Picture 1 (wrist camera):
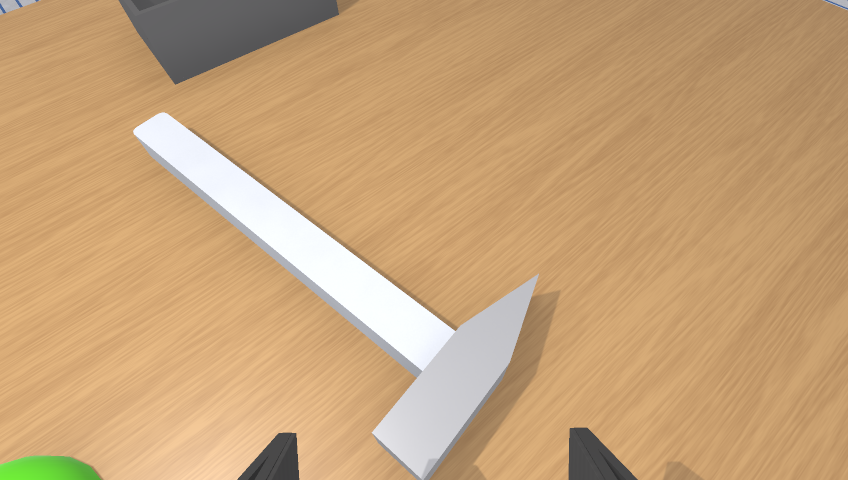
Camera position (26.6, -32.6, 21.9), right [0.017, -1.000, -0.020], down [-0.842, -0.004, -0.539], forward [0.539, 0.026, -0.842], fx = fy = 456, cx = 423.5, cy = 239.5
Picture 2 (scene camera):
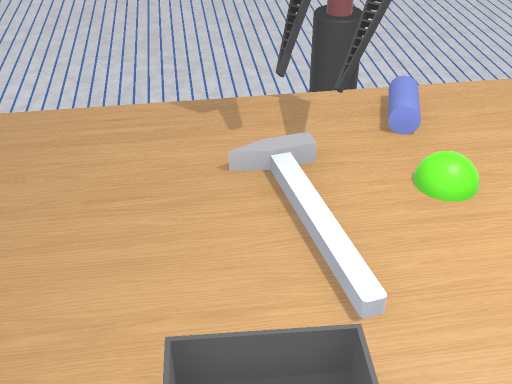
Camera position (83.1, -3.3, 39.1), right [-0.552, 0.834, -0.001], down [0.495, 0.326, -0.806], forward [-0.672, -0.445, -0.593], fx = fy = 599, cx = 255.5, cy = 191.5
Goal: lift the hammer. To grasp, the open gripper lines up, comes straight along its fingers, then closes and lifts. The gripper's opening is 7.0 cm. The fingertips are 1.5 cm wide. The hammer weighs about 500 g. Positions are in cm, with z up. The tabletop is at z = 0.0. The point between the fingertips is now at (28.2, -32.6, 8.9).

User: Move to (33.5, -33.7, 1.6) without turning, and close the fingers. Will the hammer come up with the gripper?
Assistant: No

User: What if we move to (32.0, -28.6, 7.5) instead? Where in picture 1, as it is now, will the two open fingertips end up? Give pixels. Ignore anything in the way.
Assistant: (209, 338) and (419, 334)
